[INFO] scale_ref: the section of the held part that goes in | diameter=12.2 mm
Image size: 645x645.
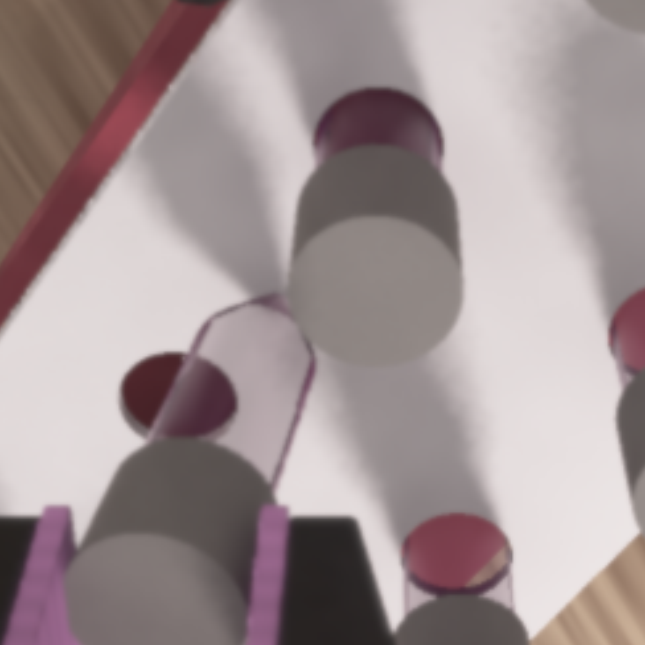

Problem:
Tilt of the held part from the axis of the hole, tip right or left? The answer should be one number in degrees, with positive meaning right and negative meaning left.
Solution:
+8
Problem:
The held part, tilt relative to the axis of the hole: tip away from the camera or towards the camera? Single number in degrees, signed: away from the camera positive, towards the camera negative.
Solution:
+2
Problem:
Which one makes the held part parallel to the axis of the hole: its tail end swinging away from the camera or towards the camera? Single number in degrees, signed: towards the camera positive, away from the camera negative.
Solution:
-2
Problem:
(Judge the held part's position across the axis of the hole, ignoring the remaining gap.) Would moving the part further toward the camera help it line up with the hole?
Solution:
No
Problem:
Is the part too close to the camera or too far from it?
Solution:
Too close
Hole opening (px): (177, 401)
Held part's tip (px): (275, 305)
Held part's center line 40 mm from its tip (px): (181, 541)
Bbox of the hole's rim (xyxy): [118, 351, 237, 449]
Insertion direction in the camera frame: [0.00, -0.51, 0.86]
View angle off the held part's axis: 31°
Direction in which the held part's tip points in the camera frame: [0.13, -0.47, 0.88]
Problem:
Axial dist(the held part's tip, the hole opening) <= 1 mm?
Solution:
Yes
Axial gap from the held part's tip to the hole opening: 0 mm
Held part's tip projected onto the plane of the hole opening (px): (275, 303)
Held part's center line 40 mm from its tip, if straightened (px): (244, 564)
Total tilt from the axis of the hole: 8°
